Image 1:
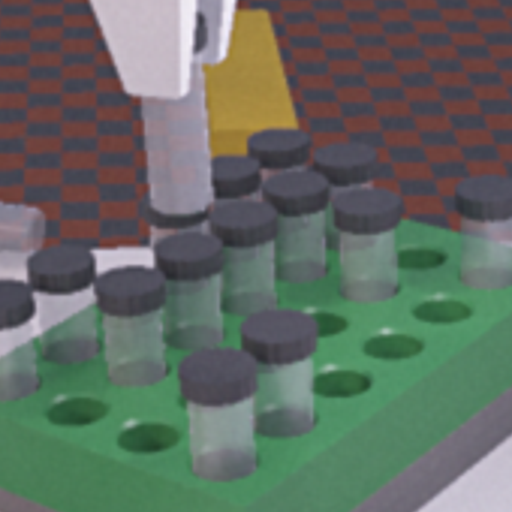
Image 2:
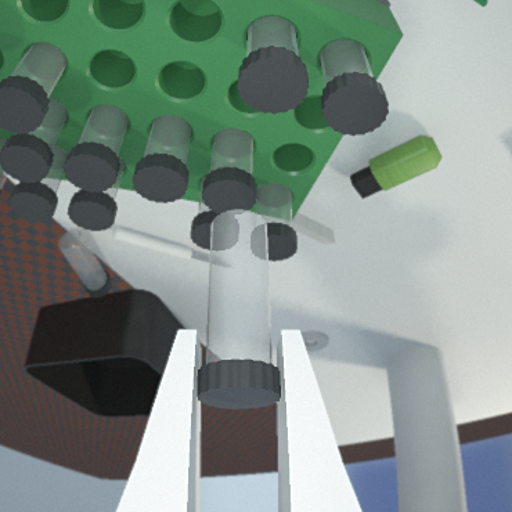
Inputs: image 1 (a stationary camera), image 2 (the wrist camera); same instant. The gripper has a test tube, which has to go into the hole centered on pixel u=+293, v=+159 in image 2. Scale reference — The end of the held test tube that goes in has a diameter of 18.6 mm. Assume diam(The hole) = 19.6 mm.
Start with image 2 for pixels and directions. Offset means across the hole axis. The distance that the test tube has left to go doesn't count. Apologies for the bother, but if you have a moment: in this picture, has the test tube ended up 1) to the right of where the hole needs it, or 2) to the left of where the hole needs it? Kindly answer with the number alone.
2

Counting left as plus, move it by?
-21.4 mm

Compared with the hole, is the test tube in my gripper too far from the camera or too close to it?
It's too close to the camera.

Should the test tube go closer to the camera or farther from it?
Farther

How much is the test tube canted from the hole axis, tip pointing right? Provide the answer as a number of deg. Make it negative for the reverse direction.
-2

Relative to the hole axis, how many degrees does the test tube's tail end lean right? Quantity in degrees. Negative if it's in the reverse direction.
2
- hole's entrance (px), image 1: (76, 409)
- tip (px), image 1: (182, 203)
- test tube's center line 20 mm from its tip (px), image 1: (177, 143)
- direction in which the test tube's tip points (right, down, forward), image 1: [0.10, 0.87, 0.48]
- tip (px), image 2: (239, 225)
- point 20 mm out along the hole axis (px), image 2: (294, 190)
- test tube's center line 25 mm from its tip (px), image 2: (239, 290)
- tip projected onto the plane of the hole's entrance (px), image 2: (245, 106)
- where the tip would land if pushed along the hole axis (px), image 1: (196, 389)
